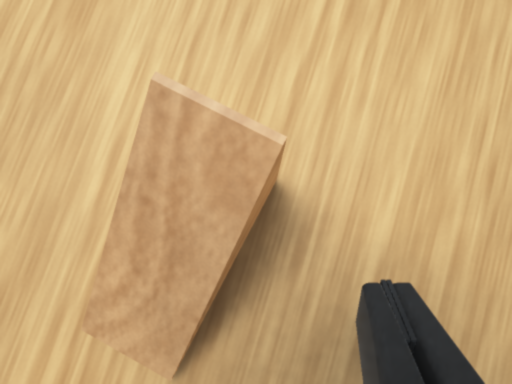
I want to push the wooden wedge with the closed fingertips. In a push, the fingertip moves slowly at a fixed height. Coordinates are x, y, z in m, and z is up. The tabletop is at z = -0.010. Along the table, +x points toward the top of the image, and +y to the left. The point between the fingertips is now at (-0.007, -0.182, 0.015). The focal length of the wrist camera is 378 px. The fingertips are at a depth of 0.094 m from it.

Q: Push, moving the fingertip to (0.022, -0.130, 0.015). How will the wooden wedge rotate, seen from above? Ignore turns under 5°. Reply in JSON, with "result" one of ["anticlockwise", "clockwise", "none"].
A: {"result": "anticlockwise"}

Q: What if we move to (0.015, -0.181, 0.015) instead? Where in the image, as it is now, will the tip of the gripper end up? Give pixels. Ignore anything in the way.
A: (372, 213)

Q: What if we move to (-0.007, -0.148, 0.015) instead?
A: (242, 299)

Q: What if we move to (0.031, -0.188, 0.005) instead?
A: (382, 161)

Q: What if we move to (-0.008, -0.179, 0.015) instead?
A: (367, 304)
